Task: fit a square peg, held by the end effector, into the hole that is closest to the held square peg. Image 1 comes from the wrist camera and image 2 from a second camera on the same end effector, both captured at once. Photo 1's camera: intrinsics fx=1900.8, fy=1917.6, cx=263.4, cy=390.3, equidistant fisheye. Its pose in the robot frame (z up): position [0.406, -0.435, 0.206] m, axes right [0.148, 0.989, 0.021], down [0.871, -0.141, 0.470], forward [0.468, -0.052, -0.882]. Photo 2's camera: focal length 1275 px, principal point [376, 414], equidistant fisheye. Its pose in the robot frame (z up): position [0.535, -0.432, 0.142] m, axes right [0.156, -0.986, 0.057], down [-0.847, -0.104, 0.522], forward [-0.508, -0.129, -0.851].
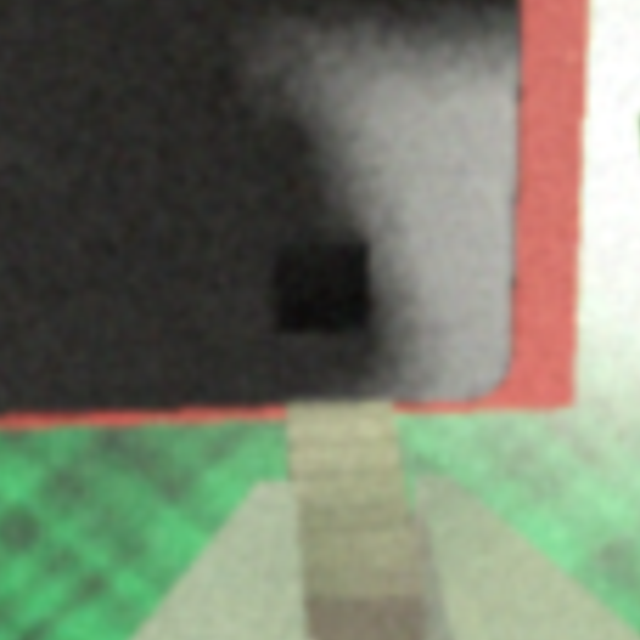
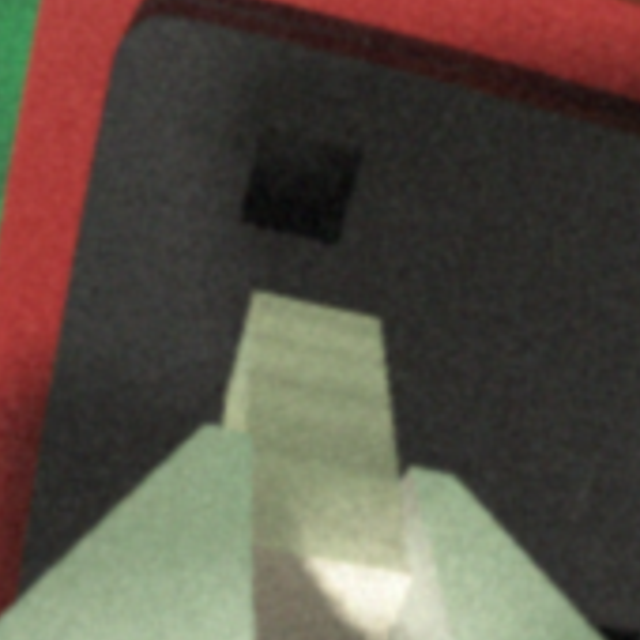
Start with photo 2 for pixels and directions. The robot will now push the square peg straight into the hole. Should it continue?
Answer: Yes. It's lined up and straight, so guide it straight in.
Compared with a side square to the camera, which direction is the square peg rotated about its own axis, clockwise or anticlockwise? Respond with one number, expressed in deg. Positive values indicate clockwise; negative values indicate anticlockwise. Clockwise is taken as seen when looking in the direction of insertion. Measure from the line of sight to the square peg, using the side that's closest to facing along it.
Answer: 15
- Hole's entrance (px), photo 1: [321, 290]
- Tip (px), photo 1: [339, 450]
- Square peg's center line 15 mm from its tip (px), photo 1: [349, 543]
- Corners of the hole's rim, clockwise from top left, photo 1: [272, 247], [369, 244], [369, 332], [274, 335]
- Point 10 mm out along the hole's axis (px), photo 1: [326, 333]
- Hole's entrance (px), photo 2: [300, 189]
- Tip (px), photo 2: [301, 360]
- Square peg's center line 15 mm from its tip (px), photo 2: [302, 474]
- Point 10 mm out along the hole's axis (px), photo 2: [300, 229]
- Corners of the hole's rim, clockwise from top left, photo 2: [262, 130], [364, 154], [336, 246], [238, 223]
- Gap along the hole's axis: 34 mm
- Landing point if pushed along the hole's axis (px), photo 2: [299, 192]
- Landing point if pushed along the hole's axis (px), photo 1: [321, 288]
